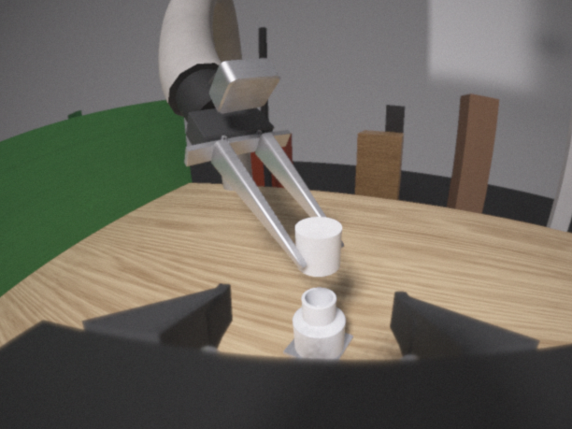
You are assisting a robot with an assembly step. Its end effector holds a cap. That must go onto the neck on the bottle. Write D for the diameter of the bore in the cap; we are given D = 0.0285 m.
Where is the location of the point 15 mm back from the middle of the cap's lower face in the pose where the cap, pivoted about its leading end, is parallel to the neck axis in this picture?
(318, 245)

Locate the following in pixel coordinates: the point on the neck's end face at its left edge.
(302, 297)

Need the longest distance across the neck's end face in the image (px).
33

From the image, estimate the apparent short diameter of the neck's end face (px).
20

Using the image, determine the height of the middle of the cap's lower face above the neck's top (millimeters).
28.1

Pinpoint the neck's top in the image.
(318, 297)

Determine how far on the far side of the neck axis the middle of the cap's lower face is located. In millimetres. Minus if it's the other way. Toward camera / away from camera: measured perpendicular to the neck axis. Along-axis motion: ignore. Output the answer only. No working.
3.2

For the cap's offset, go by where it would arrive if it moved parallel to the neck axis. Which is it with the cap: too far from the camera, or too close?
Too far from the camera, 3.2 mm.

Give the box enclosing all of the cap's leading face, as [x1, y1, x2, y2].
[297, 252, 340, 276]

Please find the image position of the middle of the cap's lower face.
(318, 263)

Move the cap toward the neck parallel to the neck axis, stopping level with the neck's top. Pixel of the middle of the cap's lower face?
(318, 294)

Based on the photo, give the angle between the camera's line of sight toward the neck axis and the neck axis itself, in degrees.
52

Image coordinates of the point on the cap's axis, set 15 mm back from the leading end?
(318, 246)

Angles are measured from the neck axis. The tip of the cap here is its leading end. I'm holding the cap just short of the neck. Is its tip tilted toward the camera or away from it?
Away from the camera.

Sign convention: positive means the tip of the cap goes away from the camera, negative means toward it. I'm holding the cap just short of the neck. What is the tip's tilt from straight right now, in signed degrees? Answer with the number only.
3

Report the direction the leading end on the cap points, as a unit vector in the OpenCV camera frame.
[0.00, 0.83, 0.56]
